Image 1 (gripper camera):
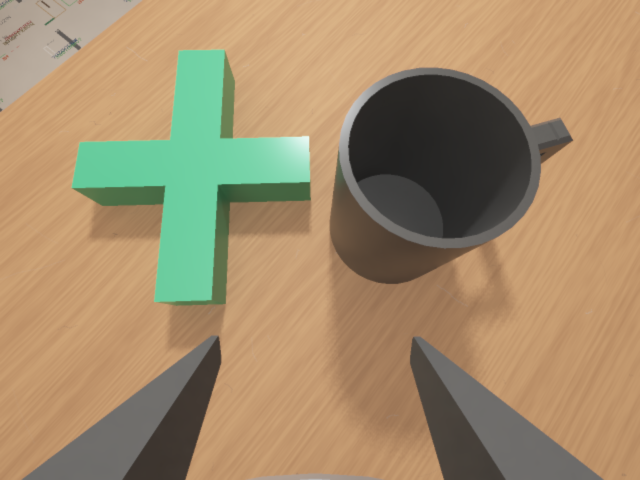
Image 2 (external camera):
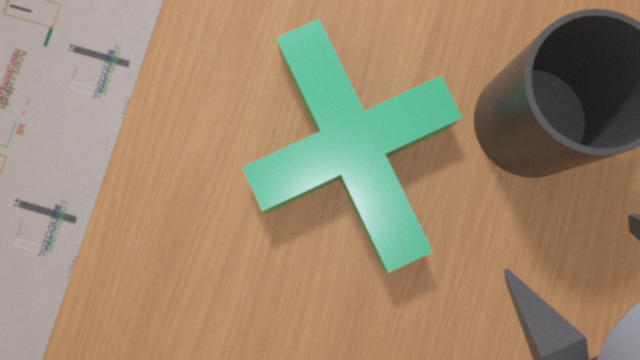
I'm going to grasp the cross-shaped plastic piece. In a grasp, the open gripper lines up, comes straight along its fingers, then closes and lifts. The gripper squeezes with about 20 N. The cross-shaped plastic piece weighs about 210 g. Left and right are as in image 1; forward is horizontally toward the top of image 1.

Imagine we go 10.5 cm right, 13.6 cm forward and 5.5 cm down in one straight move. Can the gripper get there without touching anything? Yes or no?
No
